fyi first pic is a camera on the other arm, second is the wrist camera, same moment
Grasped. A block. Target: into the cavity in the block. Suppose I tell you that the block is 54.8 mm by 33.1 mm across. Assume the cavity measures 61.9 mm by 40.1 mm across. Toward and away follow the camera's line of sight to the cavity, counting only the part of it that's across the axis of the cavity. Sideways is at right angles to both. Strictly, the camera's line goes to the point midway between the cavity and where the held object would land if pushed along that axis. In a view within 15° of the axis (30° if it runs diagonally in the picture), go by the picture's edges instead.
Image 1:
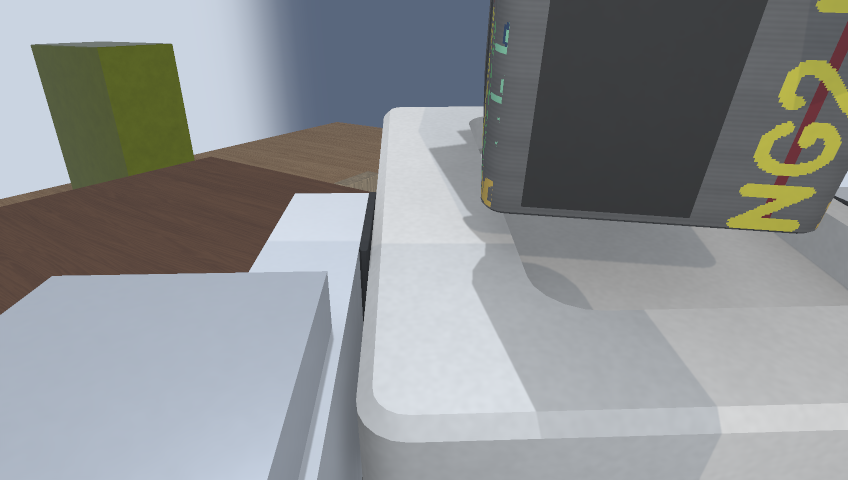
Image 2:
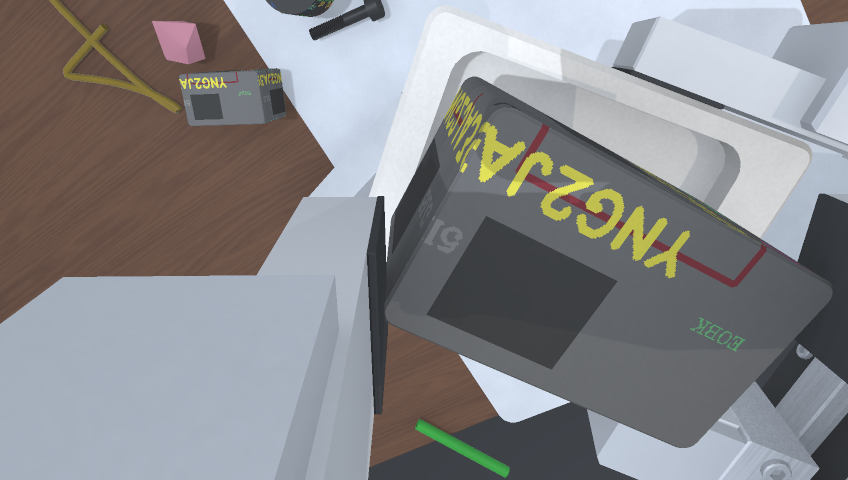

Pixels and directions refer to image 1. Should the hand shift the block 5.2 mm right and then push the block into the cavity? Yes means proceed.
No. Swing the block's rear end 2° left and 4° to the far side, pivoting on its leading end. Roll it 8° counterclockwise, as seen from its rear end. Then make that move, and push it straight in.
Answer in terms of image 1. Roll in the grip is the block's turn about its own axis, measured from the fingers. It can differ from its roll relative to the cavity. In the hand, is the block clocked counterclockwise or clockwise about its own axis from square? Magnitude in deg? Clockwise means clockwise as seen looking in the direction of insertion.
28° clockwise
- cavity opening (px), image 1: (628, 176)
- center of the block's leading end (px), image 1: (600, 122)
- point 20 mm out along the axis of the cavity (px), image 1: (661, 26)
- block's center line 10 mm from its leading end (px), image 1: (616, 49)
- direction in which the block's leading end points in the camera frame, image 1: [-0.02, 0.83, 0.56]
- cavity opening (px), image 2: (565, 191)
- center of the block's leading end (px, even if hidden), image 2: (547, 215)
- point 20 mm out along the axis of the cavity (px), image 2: (587, 225)
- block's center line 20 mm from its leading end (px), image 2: (576, 257)
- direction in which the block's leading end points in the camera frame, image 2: [-0.02, -0.39, 0.92]
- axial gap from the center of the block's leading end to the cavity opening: 6.9 mm
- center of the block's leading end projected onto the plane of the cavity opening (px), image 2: (541, 204)
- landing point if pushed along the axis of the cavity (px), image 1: (592, 167)
